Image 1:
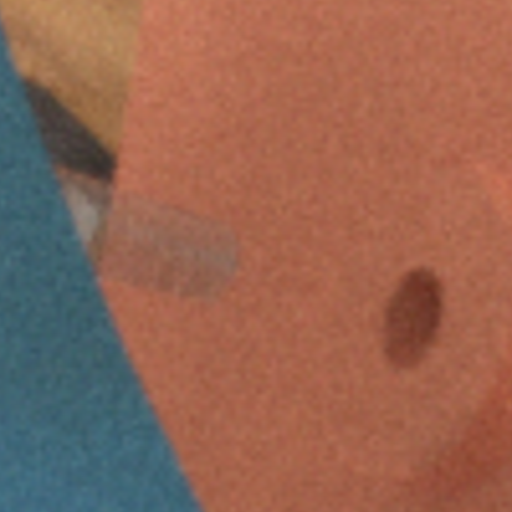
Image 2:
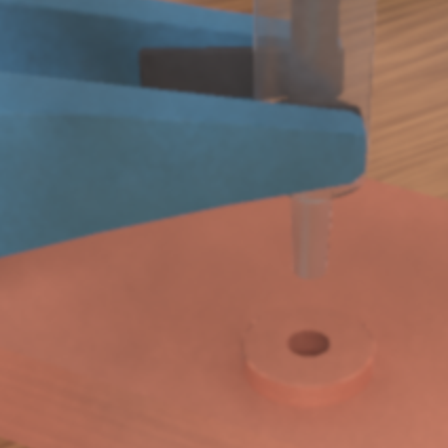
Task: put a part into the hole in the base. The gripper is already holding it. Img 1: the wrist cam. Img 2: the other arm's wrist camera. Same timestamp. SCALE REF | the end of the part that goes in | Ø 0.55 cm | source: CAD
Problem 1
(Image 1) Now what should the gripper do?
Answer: It's lined up and straight, so push it straight in.
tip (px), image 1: [219, 264]
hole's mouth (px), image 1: [411, 319]
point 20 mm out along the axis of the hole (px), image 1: [94, 229]
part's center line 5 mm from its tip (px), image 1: [138, 241]
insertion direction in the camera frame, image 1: [0.93, 0.26, 0.27]
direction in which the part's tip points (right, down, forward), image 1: [0.93, 0.26, 0.27]
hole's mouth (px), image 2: [308, 343]
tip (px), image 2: [309, 270]
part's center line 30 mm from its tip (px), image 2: [314, 60]
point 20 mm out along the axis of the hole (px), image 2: [310, 221]
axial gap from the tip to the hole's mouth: 12.3 mm
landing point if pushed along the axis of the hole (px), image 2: [308, 343]
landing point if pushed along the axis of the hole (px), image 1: [411, 319]
